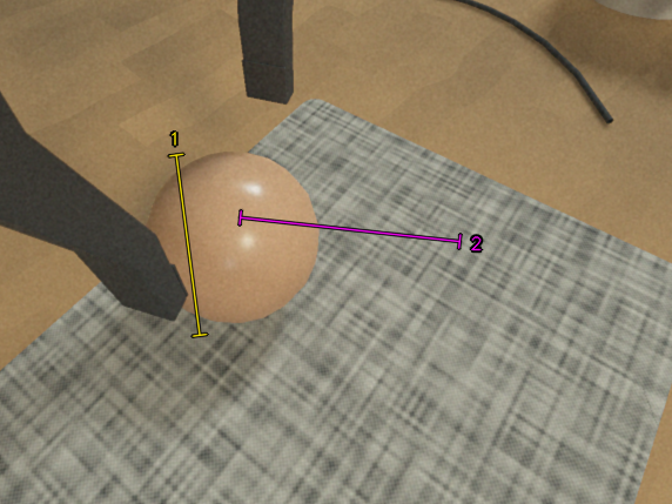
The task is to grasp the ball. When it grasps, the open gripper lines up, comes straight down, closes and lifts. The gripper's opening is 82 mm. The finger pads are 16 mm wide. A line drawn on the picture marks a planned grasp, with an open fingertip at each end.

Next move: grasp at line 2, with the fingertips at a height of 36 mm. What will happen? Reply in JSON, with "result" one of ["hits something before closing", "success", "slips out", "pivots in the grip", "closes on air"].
{"result": "hits something before closing"}
